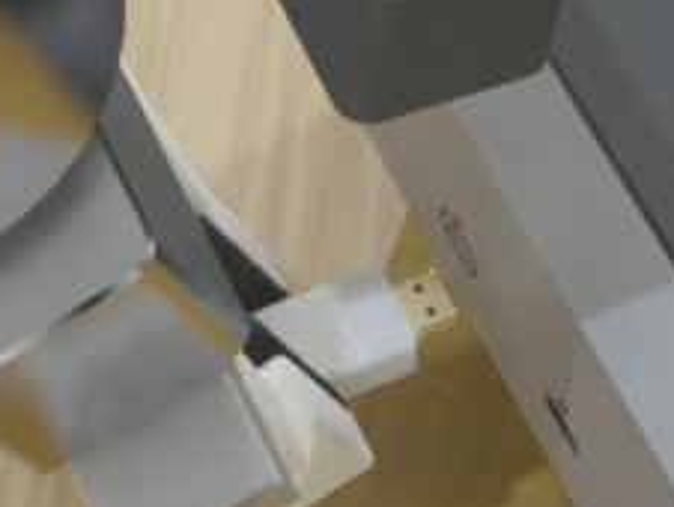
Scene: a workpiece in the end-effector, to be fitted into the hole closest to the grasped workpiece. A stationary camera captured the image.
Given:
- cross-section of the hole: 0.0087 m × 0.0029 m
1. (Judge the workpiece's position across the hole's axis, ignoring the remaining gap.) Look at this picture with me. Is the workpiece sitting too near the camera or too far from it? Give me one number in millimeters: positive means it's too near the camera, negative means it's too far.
-4.0 mm
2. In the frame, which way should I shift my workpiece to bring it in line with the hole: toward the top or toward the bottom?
top
